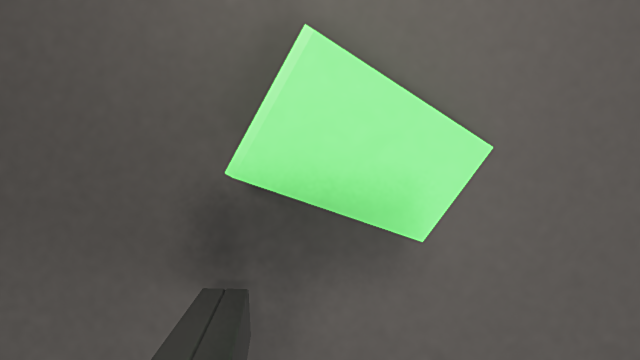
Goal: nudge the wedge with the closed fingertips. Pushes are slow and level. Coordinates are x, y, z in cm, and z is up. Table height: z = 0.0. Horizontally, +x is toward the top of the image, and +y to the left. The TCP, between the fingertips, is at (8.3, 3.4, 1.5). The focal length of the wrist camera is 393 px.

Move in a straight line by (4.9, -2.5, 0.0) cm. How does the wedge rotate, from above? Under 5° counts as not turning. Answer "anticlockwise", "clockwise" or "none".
clockwise

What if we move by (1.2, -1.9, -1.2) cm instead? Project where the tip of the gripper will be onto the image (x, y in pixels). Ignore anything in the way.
(296, 255)
